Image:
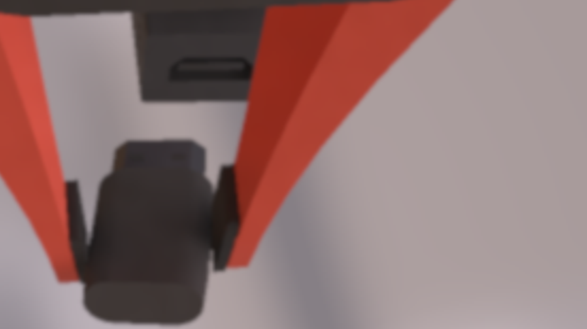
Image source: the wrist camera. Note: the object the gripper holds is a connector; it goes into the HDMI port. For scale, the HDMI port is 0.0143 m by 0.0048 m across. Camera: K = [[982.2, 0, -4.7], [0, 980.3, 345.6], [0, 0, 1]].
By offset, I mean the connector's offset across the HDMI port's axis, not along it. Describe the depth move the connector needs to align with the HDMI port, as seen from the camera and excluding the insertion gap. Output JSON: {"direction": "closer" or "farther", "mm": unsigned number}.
{"direction": "farther", "mm": 5.4}
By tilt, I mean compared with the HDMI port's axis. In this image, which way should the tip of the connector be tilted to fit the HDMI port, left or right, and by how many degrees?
Left, 8.9 degrees
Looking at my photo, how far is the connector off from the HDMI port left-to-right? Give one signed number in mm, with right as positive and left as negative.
-10.0 mm
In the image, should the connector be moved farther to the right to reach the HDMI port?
Yes
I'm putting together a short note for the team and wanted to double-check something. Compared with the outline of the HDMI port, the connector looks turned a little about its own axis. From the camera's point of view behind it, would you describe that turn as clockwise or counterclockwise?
Counterclockwise
